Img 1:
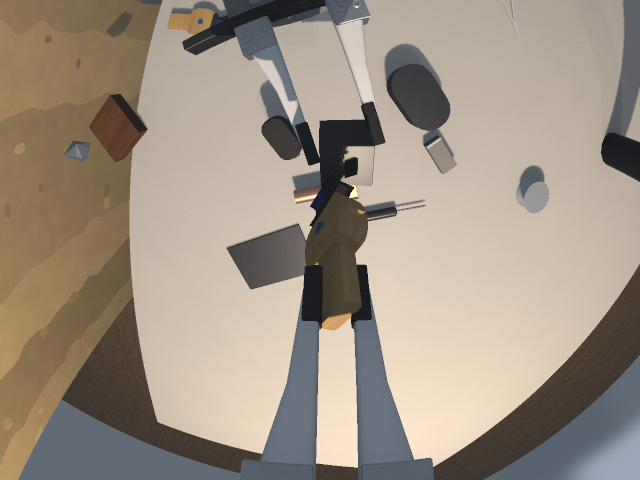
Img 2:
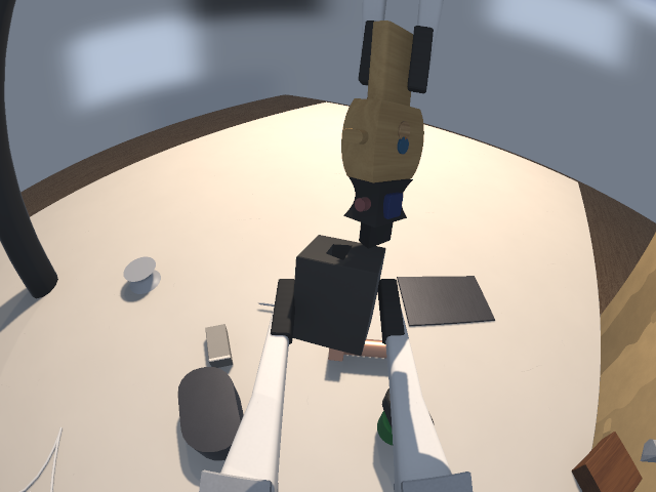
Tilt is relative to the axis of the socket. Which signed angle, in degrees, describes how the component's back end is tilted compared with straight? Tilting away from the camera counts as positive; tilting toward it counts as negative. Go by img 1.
-2°
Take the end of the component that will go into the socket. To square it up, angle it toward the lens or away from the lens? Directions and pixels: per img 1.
Toward the lens
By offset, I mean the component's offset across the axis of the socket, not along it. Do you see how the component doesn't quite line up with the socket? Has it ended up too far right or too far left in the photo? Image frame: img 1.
It's ended up too far left.
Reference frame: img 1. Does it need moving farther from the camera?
No.
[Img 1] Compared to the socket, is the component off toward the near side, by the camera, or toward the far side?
Toward the far side, 9 mm.
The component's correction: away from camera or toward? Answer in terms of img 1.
Toward the camera.
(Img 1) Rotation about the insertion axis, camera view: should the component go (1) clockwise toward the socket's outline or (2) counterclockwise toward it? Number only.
2
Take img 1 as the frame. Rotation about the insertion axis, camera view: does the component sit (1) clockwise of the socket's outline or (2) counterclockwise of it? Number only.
1
